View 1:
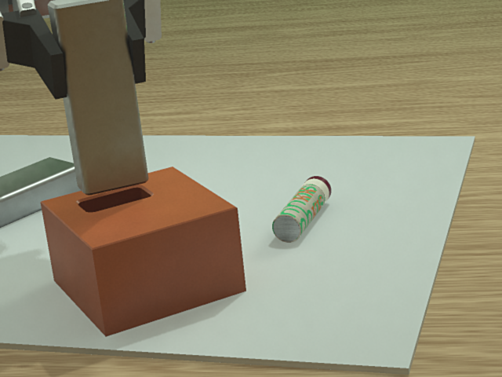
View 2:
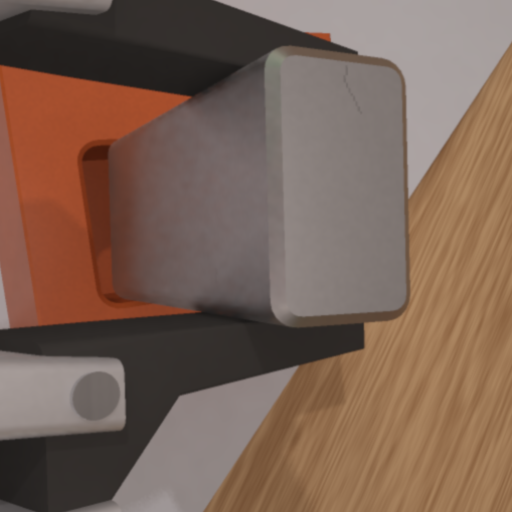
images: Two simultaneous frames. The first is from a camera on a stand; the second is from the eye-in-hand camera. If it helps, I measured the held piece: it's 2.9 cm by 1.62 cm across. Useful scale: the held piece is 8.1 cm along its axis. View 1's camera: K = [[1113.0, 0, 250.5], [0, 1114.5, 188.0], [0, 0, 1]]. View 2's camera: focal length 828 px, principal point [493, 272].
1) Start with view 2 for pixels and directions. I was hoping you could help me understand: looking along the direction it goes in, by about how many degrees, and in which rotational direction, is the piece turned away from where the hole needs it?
6.2° clockwise
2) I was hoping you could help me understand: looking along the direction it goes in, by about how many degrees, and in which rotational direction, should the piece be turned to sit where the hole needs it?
6.2° counterclockwise
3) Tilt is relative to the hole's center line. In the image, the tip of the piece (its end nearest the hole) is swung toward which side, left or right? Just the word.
right
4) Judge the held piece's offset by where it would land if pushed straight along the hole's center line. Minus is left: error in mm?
1.1 mm
